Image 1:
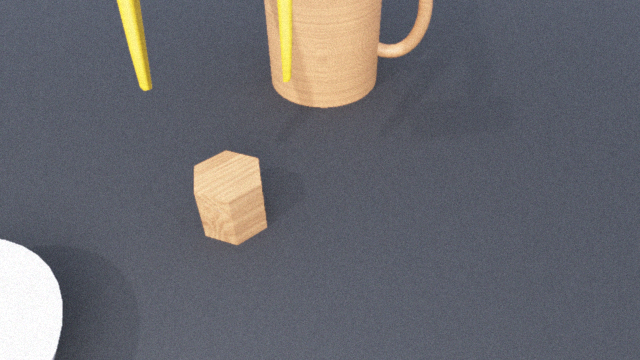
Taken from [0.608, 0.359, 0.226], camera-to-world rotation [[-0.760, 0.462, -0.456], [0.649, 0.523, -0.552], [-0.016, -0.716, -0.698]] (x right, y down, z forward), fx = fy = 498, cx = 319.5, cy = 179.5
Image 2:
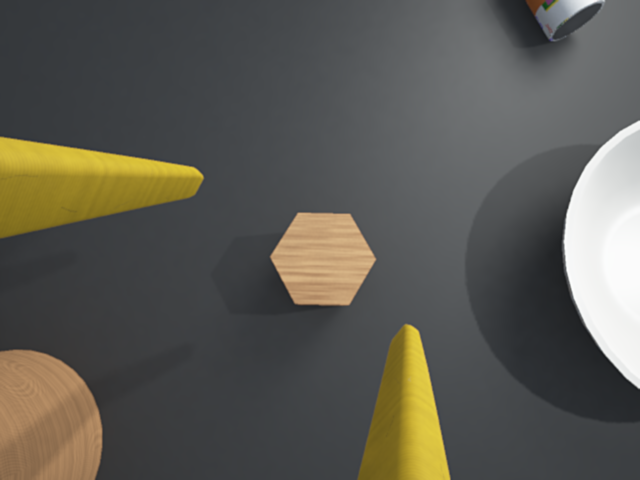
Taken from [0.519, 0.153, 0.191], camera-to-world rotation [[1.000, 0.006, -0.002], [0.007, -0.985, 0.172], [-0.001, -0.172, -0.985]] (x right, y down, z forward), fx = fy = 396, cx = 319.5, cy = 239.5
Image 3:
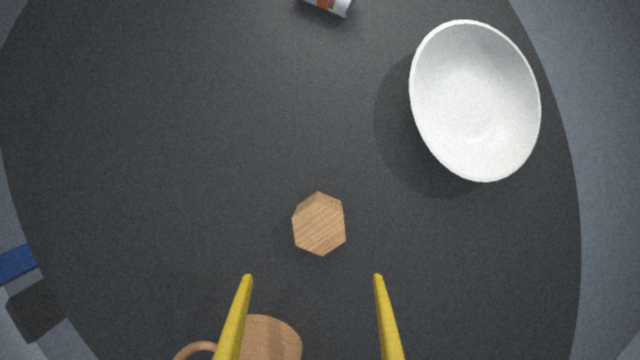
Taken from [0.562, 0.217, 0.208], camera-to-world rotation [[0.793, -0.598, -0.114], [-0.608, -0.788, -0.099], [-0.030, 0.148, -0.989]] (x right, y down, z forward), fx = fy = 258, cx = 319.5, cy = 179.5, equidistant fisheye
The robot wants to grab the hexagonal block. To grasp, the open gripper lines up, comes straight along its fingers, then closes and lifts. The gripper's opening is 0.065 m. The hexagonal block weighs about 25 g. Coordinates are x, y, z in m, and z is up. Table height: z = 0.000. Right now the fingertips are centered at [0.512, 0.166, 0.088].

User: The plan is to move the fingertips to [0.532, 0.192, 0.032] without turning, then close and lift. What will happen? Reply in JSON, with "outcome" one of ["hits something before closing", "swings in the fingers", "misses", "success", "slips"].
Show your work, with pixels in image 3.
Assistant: Open fingertips: [270, 197] and [362, 195]
Their height above the table: 0.032 m
Way in: clear.
The fingers overlap it by 0.007 m from their tips.
They meet a corner or a slope.
That's too steep for friction to hold.
Answer: {"outcome": "slips"}

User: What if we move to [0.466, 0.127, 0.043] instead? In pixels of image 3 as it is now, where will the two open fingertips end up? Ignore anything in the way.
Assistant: [258, 310] and [340, 312]

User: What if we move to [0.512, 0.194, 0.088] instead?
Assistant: [218, 238] and [342, 239]
